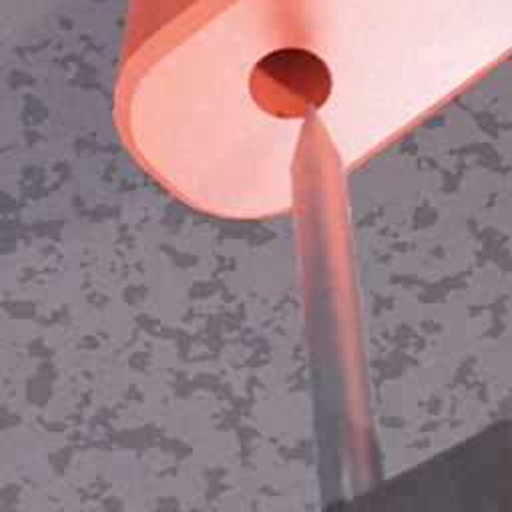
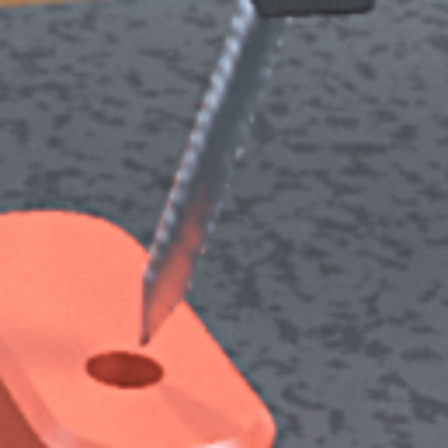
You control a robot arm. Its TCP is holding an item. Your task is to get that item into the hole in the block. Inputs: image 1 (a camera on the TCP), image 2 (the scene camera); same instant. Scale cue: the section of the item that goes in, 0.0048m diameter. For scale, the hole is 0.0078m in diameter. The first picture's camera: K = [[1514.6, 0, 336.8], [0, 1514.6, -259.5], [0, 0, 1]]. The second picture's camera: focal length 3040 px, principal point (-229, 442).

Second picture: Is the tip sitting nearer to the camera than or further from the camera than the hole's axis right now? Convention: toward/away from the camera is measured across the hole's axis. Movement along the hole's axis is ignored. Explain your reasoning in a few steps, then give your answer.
The second picture: tip at (142, 345), hole at (124, 369)
The first picture: tip at (310, 106), hole at (290, 83)
Let g be the gap along the axis, d the offset away from the second picture's camera, and s the offset to the right in the second picture
s ≈ 1.5 mm
In the second picture it looks 2.5 mm out along the axis: 0.88 g + 0.47 d = 2.5
In the first picture it looks 1.7 mm across the axis (right is positive): 0.95 d + 0.31 s = 1.7
Solving: g = 2.1 mm, d = 1.3 mm
=> further
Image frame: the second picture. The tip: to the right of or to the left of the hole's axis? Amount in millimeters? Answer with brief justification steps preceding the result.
Tip at (142, 345), hole at (124, 369)
Gap along the axis ≈ 2.2 mm
Pushed straight in, it lands at (140, 364)
Its miss has a component of 15.4 px to the right
Scale that way ≈ 10.37 px/mm
Offset = 15.4 / 10.37 = 1.5 mm
=> right, 1.5 mm
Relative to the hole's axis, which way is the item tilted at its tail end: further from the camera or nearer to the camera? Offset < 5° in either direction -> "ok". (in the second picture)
ok
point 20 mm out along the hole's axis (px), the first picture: (293, 228)
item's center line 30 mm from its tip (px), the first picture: (343, 410)
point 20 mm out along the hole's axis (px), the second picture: (143, 182)
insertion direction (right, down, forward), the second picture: [-0.03, 0.87, 0.50]
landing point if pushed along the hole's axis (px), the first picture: (309, 92)
